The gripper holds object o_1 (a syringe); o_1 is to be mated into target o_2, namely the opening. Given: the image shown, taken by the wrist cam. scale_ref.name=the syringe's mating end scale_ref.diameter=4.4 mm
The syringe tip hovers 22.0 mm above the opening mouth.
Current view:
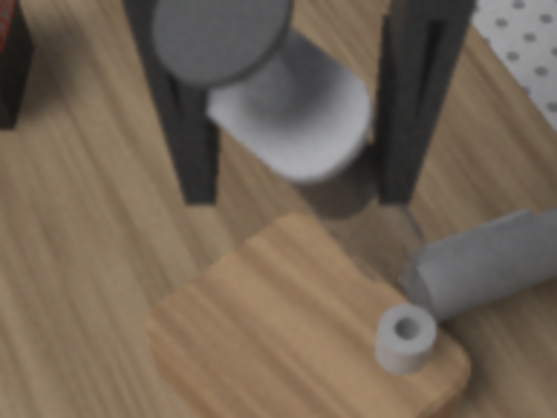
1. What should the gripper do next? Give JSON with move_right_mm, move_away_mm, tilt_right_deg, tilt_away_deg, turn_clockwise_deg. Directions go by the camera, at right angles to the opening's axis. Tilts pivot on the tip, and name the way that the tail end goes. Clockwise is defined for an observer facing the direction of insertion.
{"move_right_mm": 1.8, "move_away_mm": 3.4, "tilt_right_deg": 17, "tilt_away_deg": 19, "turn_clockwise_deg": 0}

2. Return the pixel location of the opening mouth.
(407, 328)

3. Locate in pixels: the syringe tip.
(409, 276)

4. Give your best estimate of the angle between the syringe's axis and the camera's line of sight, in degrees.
24°

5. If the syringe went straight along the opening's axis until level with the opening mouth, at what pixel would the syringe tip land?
(395, 341)

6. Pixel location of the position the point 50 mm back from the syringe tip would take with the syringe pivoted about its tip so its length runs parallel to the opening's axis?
(459, 44)
